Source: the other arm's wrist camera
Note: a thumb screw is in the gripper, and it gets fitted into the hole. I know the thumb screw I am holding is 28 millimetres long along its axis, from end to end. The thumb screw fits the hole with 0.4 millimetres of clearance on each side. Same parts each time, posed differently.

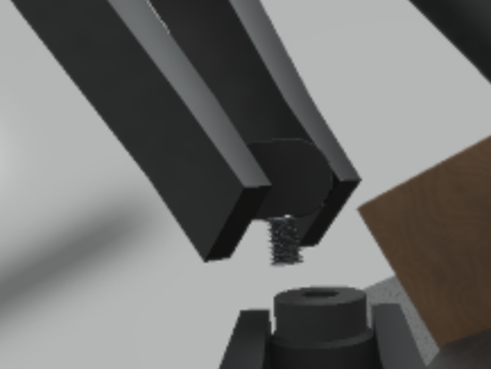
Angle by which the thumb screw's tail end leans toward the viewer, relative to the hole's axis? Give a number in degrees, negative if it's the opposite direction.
-5
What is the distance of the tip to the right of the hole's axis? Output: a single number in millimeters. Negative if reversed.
-7.1
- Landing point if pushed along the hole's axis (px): [288, 295]

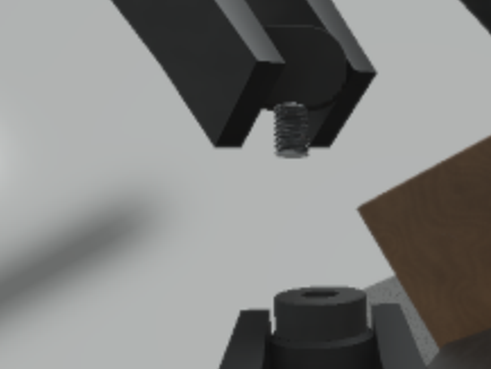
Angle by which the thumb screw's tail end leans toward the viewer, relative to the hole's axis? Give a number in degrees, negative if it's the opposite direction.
-8
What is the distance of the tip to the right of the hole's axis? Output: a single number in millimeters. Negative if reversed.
-4.8
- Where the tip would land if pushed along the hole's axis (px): [299, 295]

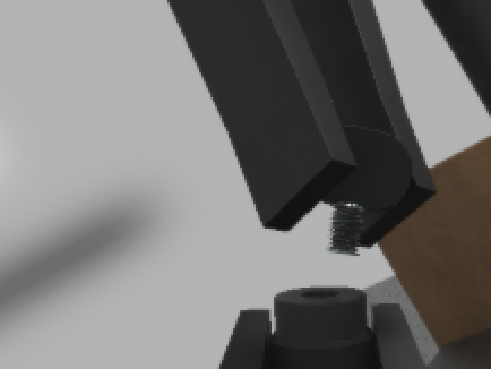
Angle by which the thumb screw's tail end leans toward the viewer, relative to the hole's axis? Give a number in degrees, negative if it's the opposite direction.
-9
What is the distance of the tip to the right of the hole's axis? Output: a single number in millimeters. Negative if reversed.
5.4
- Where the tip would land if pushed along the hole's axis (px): [344, 297]

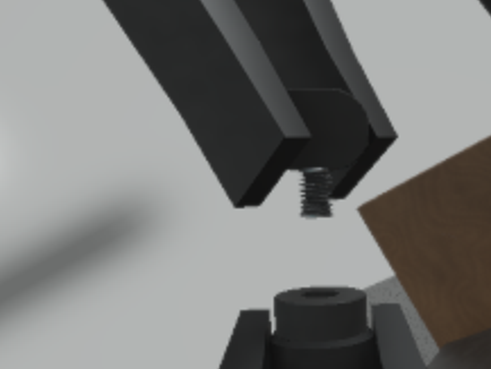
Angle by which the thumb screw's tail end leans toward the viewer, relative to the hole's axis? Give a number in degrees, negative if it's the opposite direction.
0
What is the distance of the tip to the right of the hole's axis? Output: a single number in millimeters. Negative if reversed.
0.1
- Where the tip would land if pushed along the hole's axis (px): [320, 294]

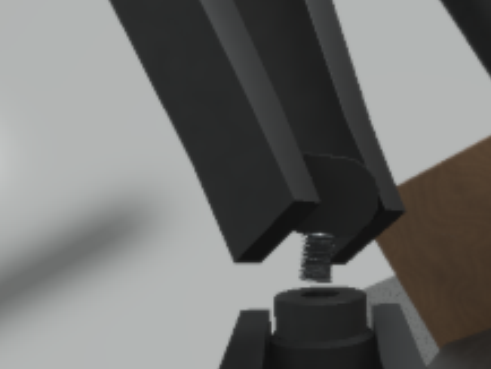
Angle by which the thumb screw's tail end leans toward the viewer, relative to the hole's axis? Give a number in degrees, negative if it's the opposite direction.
-4
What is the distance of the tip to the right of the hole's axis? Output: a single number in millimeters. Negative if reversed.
-0.9
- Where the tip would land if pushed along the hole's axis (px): [316, 297]

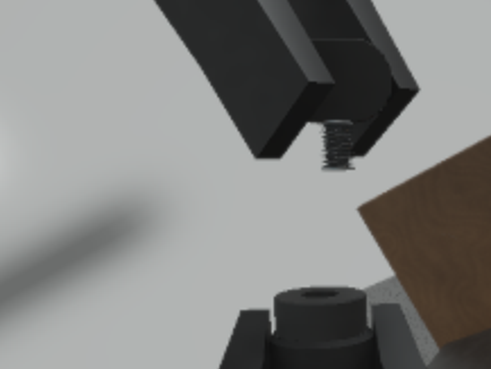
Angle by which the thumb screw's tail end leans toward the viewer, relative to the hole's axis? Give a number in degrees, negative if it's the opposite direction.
0
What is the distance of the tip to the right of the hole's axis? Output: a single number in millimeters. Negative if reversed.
5.2
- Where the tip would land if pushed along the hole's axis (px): [342, 293]

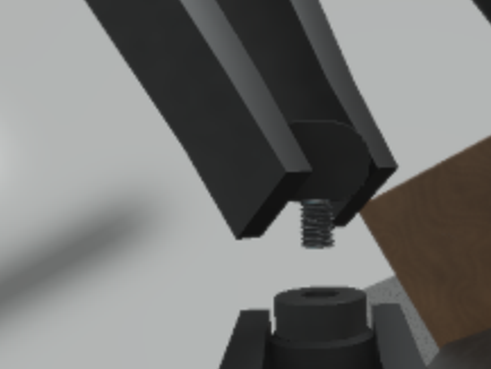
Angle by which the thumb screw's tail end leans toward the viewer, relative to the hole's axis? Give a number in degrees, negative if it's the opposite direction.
0
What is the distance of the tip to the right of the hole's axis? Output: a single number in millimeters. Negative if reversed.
0.0
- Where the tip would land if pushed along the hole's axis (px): [320, 294]

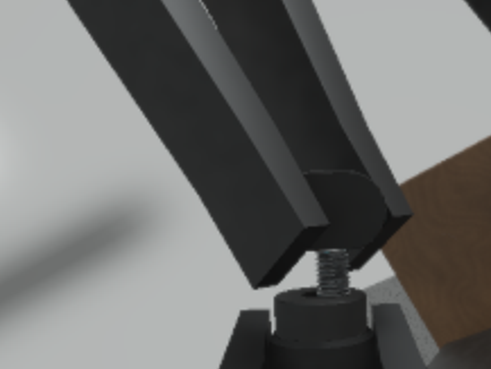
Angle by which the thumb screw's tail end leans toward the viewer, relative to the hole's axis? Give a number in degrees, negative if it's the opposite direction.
0
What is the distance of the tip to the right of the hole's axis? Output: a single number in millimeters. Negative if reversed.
3.2
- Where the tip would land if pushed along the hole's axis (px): [333, 294]
